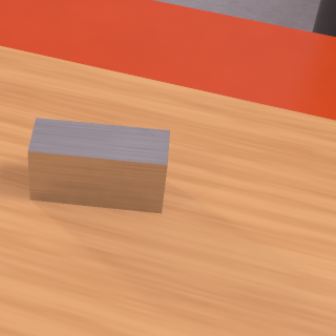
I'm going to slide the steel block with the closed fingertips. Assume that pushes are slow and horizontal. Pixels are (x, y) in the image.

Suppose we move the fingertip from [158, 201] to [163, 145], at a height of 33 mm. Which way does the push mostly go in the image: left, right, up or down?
up

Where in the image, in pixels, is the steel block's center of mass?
[99, 165]

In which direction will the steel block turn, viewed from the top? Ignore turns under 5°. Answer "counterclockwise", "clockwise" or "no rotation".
counterclockwise
